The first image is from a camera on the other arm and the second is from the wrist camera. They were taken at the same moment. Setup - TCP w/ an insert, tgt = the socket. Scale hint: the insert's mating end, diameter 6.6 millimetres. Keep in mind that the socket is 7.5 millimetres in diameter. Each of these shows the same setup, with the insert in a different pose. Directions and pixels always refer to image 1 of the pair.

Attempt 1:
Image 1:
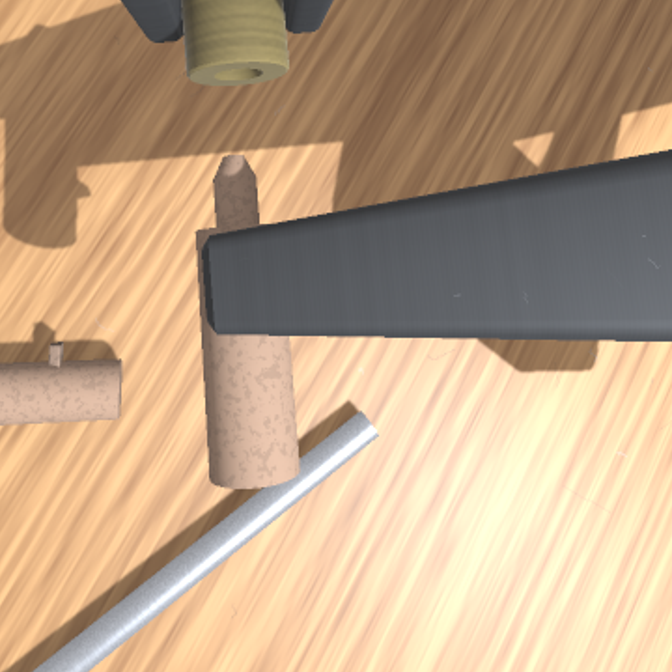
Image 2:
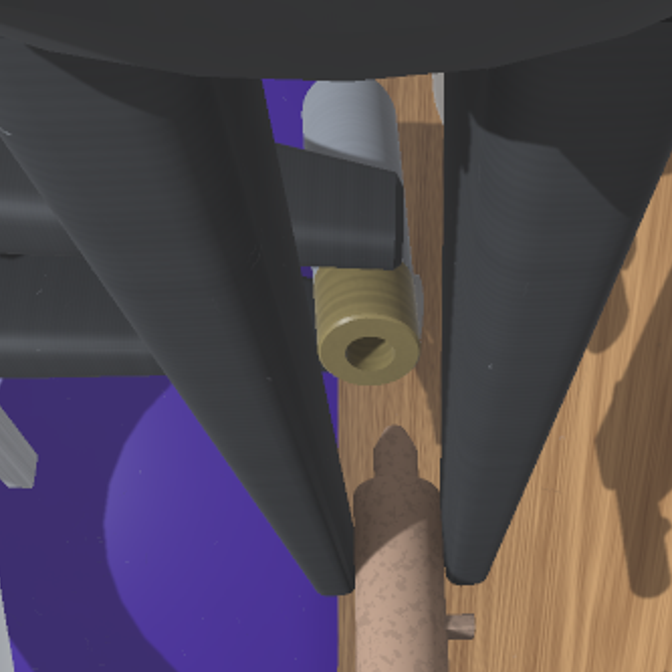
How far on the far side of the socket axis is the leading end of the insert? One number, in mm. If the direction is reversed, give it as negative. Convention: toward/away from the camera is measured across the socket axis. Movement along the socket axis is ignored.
+3
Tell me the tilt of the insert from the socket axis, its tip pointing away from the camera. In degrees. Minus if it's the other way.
+3
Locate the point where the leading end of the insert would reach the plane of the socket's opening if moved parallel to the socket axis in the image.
[226, 79]

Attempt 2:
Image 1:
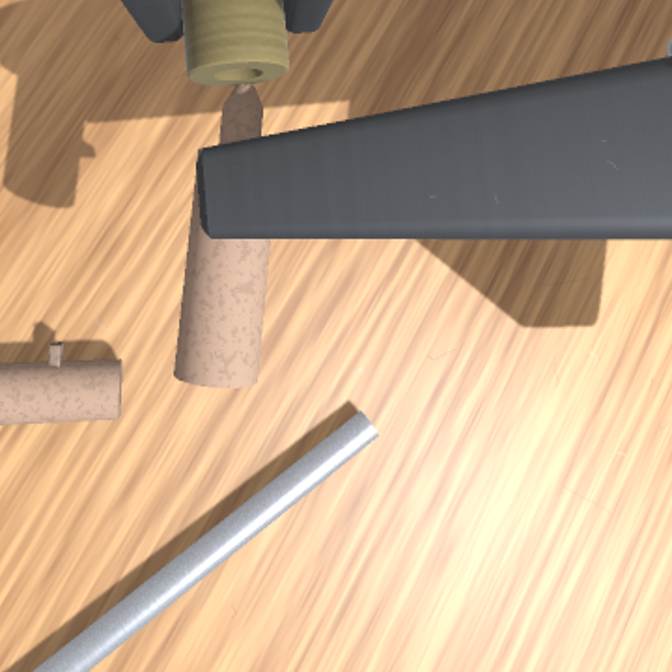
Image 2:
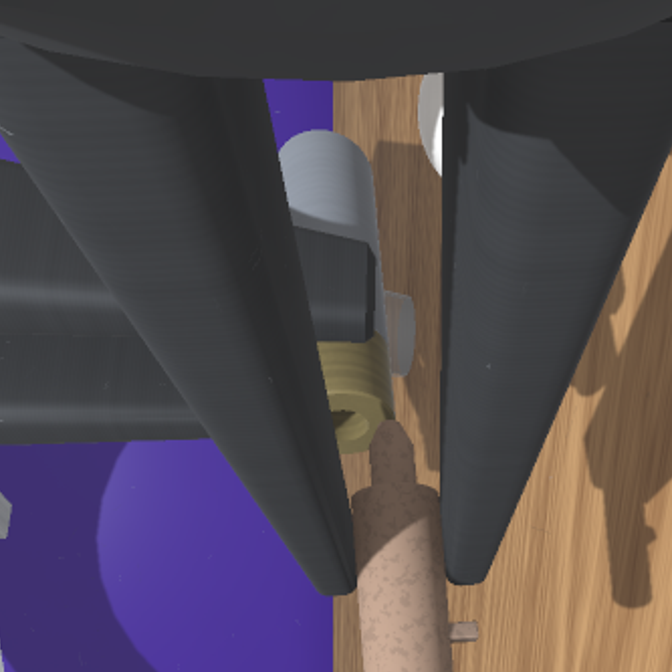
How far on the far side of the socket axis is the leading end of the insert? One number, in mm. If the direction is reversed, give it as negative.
+7
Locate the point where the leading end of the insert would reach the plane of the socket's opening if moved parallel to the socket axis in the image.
[245, 84]

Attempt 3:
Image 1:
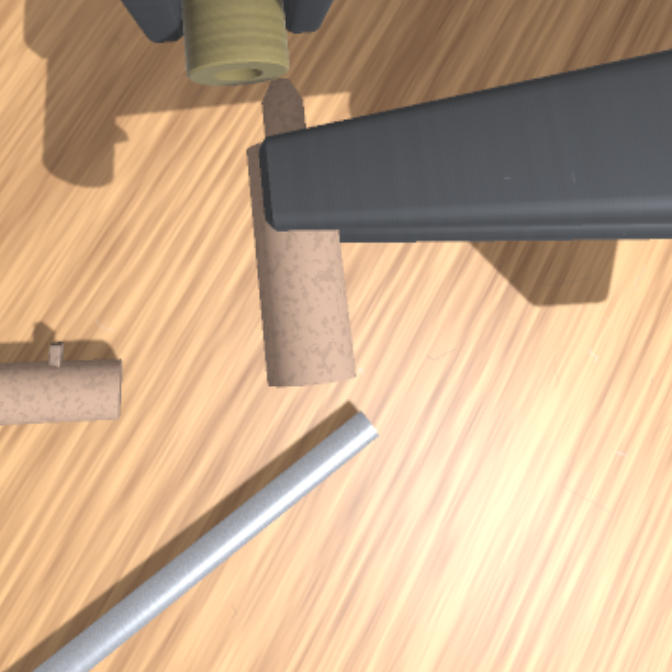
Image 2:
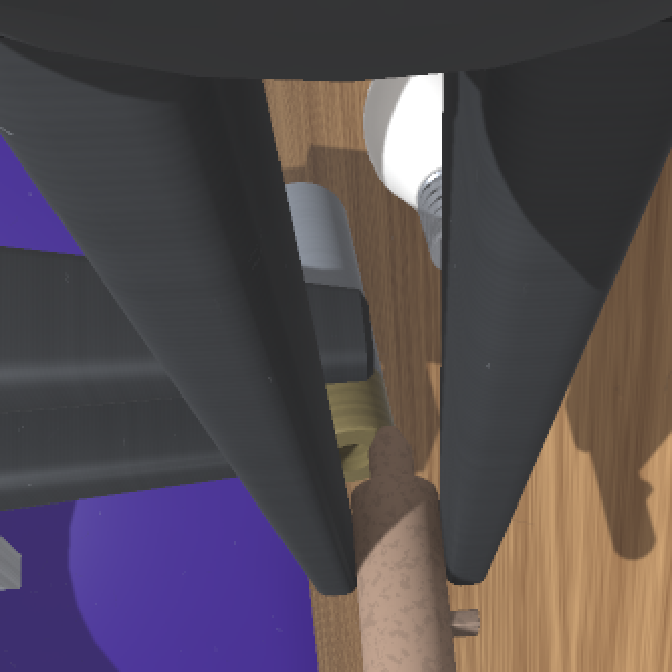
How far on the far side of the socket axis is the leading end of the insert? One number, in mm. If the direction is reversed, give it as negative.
+6
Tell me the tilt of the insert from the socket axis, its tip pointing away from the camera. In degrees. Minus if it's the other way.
+7
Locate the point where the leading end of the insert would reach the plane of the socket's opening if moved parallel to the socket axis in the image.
[279, 79]
